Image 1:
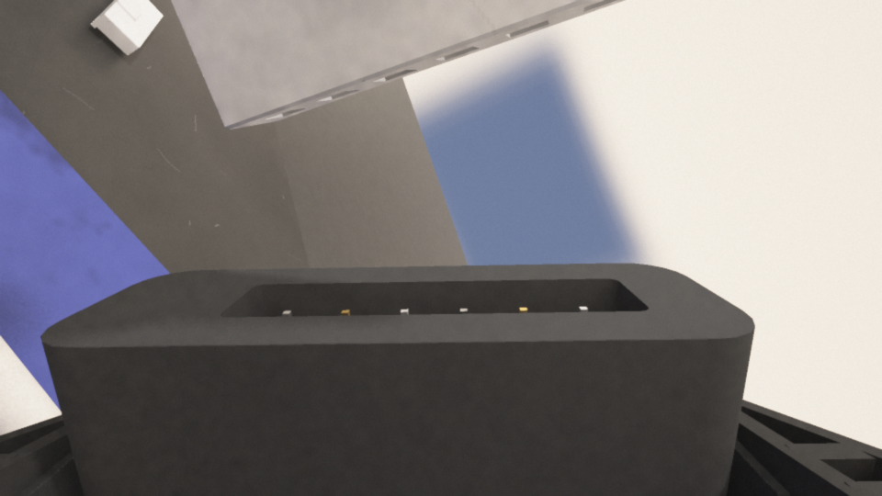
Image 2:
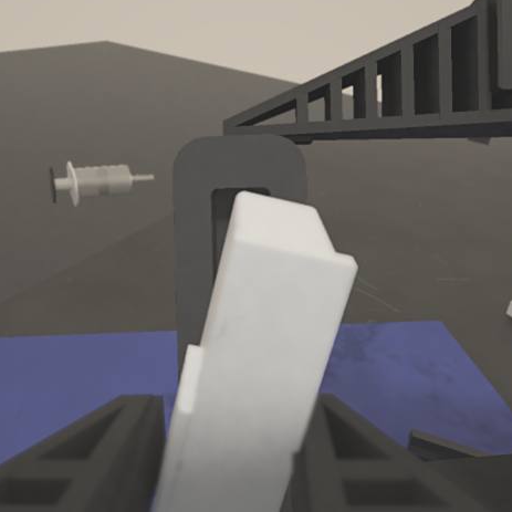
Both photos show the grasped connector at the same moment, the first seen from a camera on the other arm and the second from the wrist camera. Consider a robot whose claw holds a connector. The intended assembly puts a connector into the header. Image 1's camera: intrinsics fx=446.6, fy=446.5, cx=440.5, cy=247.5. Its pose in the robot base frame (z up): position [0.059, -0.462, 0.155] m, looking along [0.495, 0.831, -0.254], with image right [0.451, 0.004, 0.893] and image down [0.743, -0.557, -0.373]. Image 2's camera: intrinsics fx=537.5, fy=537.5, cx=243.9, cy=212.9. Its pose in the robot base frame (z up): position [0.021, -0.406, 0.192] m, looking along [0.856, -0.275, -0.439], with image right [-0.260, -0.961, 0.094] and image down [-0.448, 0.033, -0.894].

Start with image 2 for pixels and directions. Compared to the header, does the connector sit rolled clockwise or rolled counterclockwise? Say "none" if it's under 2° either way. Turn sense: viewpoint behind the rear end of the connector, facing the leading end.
clockwise
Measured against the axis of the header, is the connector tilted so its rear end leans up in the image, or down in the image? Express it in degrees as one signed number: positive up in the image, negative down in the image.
-15
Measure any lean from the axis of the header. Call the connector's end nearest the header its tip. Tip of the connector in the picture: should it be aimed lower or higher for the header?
lower
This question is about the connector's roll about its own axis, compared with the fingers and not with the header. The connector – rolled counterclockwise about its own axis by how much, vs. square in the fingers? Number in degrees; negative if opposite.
-15
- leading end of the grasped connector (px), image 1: [425, 65]
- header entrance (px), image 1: [433, 296]
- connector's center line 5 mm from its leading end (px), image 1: [408, 3]
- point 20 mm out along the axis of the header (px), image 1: [427, 84]
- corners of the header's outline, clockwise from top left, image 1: [215, 317], [256, 284], [616, 278], [653, 311]
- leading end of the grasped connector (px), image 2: [235, 362]
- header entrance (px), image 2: [243, 317]
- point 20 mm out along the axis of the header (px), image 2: [234, 356]
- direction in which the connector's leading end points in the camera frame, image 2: [0.00, -0.29, 0.96]
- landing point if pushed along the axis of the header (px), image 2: [245, 318]
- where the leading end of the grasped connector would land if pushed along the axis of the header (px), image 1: [432, 297]
